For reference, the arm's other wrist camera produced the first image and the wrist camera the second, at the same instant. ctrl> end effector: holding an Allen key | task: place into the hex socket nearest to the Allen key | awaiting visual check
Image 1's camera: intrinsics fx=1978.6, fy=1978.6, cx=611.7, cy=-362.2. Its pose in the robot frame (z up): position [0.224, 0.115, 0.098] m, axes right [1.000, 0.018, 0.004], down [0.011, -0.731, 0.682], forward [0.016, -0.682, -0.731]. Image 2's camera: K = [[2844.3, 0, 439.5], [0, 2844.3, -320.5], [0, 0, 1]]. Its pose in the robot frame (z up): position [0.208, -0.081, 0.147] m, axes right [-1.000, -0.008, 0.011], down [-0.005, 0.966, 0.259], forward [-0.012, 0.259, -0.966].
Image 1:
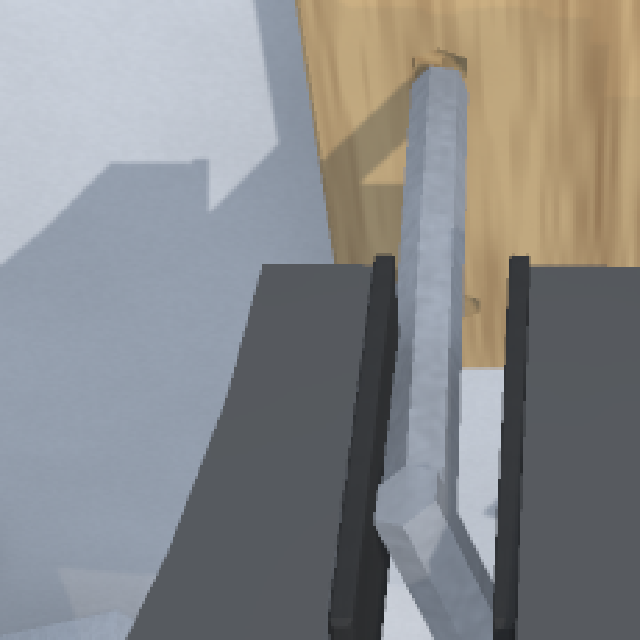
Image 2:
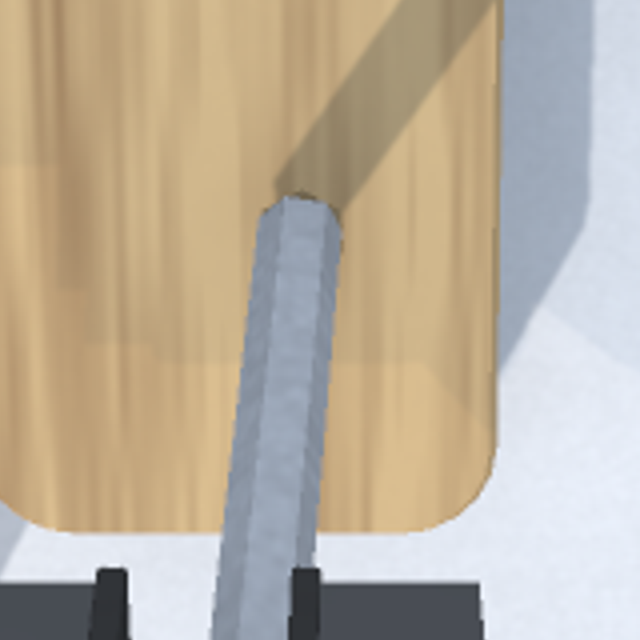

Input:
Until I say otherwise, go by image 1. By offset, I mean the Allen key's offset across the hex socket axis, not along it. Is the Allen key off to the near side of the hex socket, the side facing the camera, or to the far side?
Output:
far

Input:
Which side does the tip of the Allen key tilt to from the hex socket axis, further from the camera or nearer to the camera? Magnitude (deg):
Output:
Further, 21.2°

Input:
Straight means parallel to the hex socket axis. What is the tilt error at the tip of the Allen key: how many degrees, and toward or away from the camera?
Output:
21.2° away from the camera

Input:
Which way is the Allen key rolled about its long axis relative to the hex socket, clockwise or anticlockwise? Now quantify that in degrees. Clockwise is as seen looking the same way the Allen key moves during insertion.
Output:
Anticlockwise, 19.3°

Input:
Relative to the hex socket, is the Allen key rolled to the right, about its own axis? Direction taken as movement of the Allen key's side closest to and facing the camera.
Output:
No

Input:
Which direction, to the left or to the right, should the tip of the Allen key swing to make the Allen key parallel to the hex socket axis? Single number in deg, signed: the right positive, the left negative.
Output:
+0.7
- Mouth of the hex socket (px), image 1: (439, 67)
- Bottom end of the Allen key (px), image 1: (440, 86)
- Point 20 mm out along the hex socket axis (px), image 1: (422, 308)
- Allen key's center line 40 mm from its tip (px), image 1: (420, 485)
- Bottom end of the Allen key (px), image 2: (300, 221)
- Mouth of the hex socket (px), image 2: (301, 232)
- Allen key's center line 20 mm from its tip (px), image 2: (268, 537)
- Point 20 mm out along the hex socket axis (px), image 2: (286, 425)
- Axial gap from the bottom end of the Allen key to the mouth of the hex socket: 0.1 cm
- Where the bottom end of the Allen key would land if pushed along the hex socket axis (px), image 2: (301, 213)
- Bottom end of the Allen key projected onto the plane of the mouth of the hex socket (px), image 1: (440, 75)
